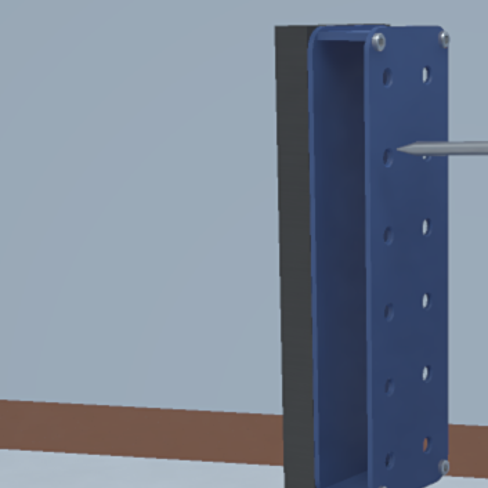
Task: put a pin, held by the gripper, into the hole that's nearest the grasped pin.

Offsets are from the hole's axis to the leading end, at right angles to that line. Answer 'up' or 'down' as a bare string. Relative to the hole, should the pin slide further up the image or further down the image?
down

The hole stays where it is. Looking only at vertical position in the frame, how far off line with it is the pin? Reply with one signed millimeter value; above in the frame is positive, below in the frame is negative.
+3.2 mm

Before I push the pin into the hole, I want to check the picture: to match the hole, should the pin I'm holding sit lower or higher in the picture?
lower

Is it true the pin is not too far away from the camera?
Yes

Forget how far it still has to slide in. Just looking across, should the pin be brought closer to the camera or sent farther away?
farther away

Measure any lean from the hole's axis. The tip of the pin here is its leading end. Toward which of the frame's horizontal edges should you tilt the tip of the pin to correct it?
Toward the top edge

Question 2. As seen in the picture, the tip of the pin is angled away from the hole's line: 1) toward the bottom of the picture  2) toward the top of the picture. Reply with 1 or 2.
1

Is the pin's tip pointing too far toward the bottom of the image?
Yes

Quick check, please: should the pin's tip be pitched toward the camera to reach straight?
No
